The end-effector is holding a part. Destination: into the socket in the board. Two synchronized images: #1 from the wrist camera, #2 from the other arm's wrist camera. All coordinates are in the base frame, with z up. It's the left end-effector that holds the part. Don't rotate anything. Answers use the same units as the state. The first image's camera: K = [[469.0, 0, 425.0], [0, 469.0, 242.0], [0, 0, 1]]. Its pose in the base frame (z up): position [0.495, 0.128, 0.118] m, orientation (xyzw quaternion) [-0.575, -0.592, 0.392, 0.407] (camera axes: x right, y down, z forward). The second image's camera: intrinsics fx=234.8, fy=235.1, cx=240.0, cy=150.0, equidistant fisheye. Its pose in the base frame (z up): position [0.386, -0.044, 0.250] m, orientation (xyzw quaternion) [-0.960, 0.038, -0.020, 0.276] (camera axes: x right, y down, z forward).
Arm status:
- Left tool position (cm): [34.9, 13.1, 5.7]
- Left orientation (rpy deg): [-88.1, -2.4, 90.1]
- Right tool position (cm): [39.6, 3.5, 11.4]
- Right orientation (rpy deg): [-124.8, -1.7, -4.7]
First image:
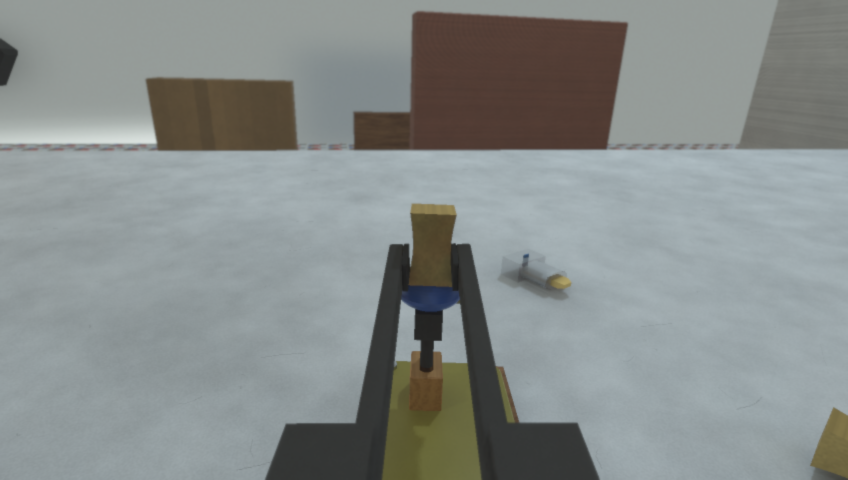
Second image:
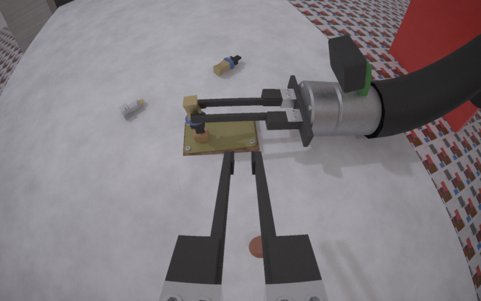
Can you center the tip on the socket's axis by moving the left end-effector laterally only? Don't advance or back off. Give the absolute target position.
[34.9, 13.1, 5.7]
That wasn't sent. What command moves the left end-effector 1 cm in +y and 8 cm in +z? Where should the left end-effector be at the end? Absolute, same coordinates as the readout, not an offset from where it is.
[34.9, 14.1, 13.7]
